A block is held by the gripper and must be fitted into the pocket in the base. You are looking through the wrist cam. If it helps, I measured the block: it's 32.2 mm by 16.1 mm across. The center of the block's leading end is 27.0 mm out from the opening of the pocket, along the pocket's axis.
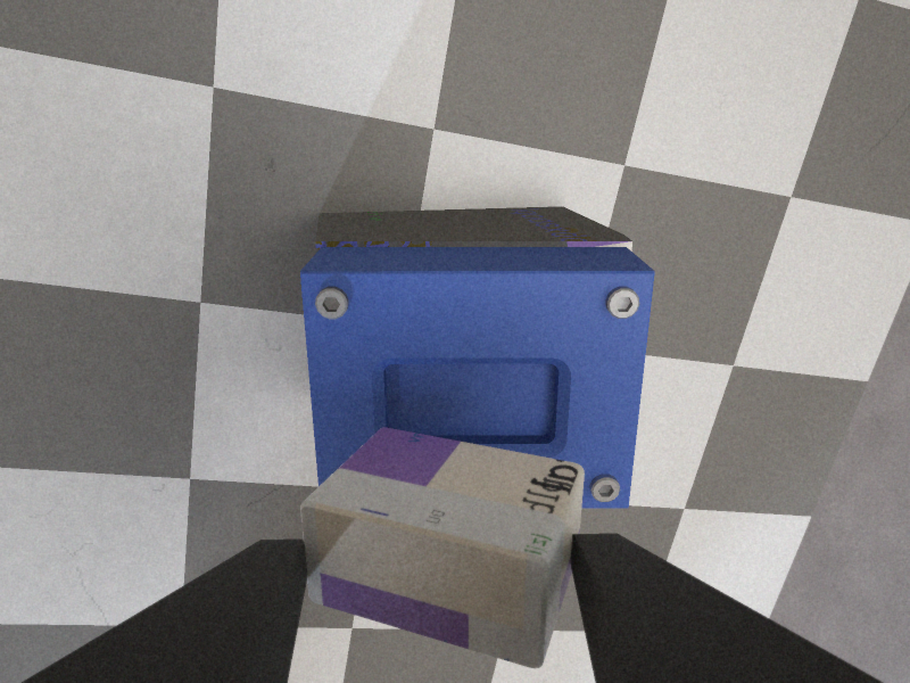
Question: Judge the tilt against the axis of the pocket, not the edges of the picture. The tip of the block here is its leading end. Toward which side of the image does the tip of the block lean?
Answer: Right
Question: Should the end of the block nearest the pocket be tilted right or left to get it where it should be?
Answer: left
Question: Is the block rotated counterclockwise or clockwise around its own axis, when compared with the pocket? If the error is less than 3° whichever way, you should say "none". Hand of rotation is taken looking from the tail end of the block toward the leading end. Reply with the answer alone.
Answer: none
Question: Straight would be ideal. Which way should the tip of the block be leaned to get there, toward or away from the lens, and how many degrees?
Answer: Toward the lens, 2°
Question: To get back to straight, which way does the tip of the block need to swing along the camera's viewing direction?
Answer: Toward the camera
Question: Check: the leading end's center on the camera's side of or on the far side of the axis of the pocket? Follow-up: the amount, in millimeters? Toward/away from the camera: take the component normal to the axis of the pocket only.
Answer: far side, 0.1 mm
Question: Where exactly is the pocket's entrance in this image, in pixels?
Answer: [471, 409]
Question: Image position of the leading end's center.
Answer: [475, 489]
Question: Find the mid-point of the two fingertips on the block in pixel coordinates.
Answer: [440, 550]
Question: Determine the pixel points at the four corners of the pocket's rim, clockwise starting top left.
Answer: [382, 368], [561, 367], [556, 449], [385, 449]
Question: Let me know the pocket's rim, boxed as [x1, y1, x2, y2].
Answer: [382, 367, 561, 449]
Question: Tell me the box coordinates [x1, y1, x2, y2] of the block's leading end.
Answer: [382, 427, 581, 554]
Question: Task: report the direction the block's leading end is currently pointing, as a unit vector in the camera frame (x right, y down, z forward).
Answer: [0.36, -0.32, 0.88]
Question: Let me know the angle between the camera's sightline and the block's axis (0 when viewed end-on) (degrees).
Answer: 37°
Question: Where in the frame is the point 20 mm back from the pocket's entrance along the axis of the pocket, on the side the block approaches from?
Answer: [474, 465]
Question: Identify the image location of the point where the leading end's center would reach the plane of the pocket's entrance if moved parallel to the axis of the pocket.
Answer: [471, 410]
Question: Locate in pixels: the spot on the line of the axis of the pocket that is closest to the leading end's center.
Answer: [476, 489]
